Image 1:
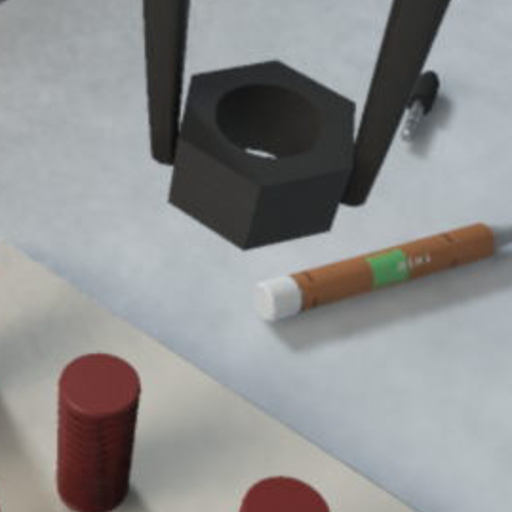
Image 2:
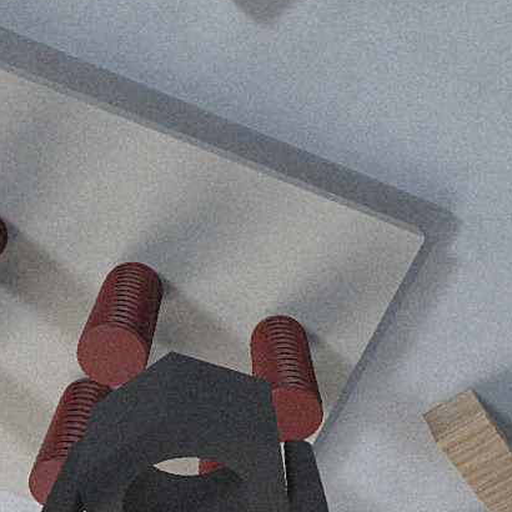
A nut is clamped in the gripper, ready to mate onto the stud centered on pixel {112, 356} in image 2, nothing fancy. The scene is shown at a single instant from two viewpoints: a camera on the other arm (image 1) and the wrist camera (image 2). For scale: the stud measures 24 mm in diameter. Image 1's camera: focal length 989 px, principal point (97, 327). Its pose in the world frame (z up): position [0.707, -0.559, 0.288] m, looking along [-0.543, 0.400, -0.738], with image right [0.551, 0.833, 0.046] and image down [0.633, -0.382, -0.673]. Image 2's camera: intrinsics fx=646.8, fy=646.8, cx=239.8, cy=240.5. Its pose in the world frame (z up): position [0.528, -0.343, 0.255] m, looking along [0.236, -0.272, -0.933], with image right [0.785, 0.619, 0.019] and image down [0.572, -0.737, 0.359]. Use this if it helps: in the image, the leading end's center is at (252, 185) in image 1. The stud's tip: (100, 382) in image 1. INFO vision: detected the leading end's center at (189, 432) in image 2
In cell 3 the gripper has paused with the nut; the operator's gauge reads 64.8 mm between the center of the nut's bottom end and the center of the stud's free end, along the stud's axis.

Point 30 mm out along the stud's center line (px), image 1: (105, 308)
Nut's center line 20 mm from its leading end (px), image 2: (187, 505)
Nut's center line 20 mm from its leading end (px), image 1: (268, 120)

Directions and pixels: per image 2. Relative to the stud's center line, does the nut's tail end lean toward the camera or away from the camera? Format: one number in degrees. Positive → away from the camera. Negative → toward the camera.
4

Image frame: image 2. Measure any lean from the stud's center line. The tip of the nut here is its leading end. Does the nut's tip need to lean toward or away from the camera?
It needs to lean away from the camera.
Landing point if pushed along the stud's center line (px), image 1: (216, 360)

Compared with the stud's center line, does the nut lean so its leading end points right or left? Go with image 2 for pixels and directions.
Left

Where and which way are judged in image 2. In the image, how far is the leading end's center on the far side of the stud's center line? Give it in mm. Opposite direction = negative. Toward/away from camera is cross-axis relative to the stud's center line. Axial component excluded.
-25.7
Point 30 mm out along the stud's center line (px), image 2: (94, 412)
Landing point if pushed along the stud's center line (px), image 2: (200, 301)
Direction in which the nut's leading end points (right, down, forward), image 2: [-0.06, -0.43, 0.90]

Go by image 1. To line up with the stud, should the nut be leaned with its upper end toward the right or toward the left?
Its upper end should be leaned toward the left.

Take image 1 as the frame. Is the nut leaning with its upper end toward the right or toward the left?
Its upper end is leaning toward the right.
